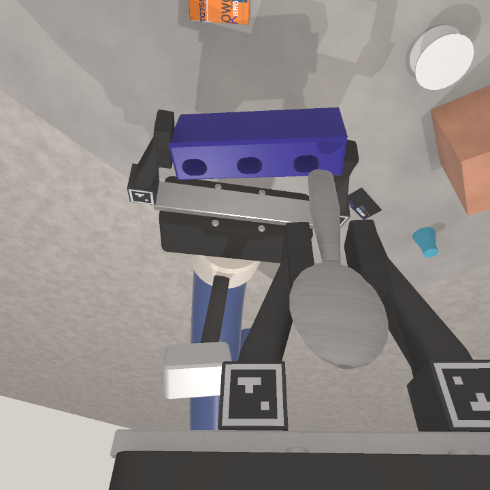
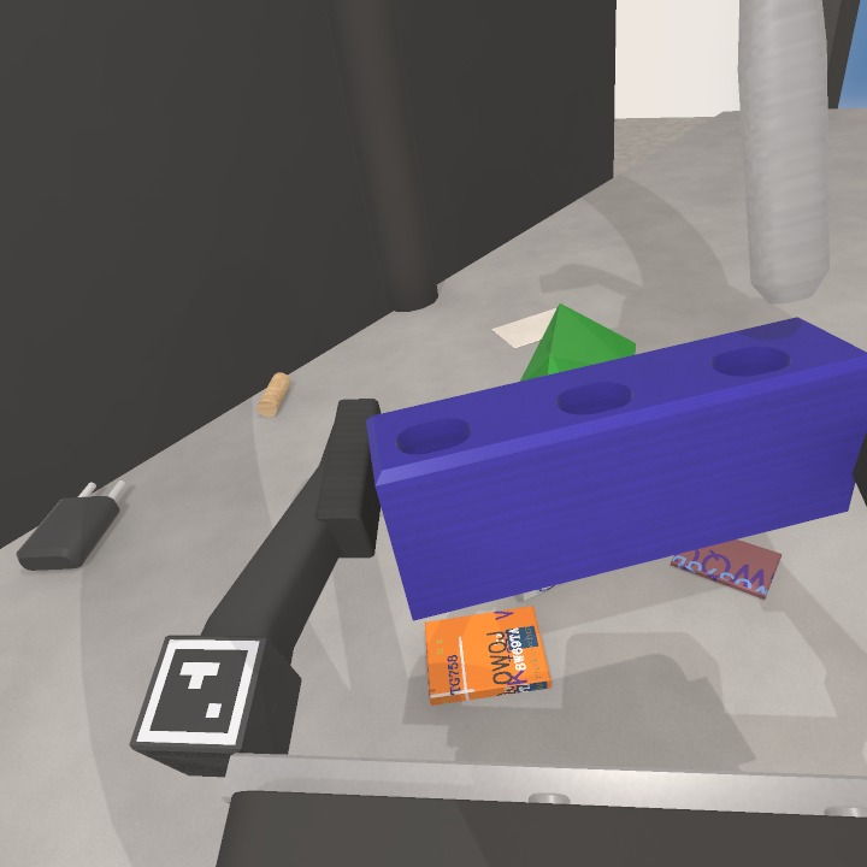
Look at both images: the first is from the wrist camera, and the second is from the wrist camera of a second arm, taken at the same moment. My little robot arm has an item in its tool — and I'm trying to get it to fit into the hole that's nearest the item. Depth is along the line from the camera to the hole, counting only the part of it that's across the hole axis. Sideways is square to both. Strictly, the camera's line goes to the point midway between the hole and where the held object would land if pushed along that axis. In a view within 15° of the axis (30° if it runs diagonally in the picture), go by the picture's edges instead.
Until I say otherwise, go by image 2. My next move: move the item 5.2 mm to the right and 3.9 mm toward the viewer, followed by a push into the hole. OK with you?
Not yet. That move goes the wrong way. Swing the item's back end 9 degrees to the right and 7 degrees toward the viewer, pivoting on its leading end. Roll it 6 degrees anticlockwise, as seen from its back end. Shift the item 5.2 mm to the left and 3.9 mm toward the viewer. Then push it straight in.
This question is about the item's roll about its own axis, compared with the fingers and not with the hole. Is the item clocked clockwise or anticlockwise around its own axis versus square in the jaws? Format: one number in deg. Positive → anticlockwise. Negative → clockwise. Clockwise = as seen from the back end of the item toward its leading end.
-7
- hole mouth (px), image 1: (306, 164)
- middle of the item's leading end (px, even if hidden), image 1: (320, 175)
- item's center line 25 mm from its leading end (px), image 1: (322, 196)
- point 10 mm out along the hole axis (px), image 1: (307, 174)
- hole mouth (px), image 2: (750, 361)
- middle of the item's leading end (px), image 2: (790, 298)
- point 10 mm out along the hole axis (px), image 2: (756, 311)
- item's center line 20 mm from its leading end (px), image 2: (785, 182)
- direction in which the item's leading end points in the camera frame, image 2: [0.25, 0.90, 0.36]
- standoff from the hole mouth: 11.1 mm
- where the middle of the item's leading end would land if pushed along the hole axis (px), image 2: (782, 353)
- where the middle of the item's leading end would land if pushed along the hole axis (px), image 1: (318, 163)
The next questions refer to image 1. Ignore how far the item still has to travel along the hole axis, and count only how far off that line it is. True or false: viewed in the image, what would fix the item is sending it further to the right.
False
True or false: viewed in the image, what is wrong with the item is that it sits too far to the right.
True
